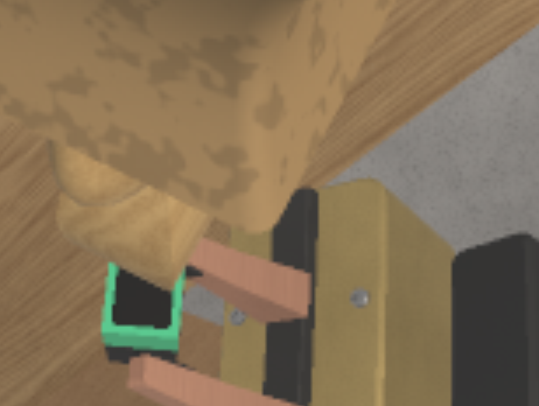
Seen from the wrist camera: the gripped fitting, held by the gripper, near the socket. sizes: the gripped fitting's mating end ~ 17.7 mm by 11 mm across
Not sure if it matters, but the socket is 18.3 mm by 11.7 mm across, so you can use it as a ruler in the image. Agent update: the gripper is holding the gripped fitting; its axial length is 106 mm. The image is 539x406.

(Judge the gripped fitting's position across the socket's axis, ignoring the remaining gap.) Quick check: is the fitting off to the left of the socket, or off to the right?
It's off to the right.
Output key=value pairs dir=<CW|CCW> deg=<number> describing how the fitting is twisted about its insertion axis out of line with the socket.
dir=CW deg=23
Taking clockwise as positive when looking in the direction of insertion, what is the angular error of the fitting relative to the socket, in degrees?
23°
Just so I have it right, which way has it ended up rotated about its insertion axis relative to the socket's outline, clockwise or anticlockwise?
Clockwise
